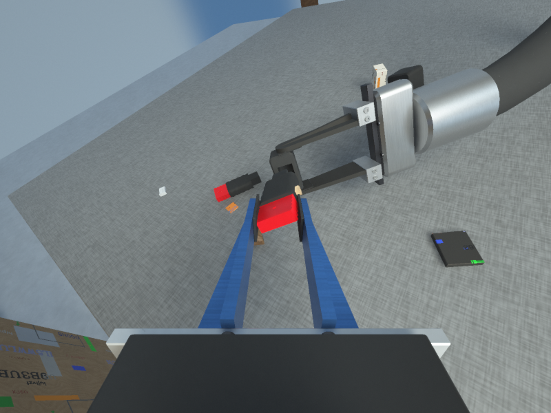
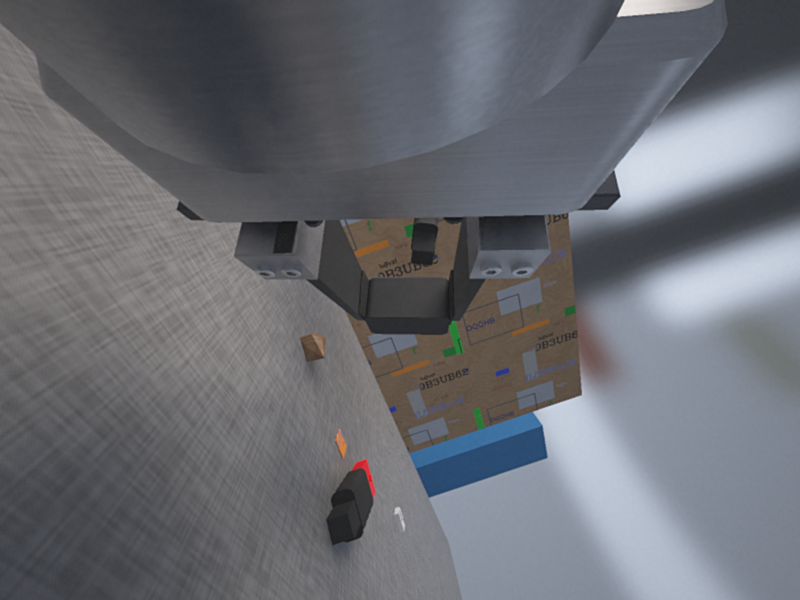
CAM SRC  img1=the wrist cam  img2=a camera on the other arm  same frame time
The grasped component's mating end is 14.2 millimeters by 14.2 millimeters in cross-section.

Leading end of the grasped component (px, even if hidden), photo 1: (283, 177)
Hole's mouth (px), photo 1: (286, 172)
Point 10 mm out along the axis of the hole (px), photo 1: (287, 176)
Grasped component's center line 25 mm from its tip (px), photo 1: (281, 188)
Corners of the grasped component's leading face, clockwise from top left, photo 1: (273, 174), (286, 168), (292, 181), (279, 186)
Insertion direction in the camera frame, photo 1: [0.02, -0.51, 0.86]
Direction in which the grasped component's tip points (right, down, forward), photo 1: [0.08, -0.47, 0.88]
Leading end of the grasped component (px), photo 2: (422, 258)
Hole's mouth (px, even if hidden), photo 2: (414, 285)
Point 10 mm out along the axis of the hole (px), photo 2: (415, 271)
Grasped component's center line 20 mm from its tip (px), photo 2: (424, 234)
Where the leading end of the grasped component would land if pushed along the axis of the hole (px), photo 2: (422, 288)
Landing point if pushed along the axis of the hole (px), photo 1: (282, 169)
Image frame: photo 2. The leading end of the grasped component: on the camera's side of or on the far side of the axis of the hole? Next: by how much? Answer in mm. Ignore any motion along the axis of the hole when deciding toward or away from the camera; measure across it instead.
2.7 mm to the far side
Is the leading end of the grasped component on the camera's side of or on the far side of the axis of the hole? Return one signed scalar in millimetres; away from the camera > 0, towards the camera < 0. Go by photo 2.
2.7
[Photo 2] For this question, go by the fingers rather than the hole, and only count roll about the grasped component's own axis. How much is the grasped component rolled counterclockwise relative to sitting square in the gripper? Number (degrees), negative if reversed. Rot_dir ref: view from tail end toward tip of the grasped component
25.5
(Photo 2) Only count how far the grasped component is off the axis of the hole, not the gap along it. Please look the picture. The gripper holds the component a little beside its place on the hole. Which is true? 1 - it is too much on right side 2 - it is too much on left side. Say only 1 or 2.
1
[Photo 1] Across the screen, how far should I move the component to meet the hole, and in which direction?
4.0 mm to the right
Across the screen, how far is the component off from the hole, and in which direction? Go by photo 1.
4.0 mm to the left
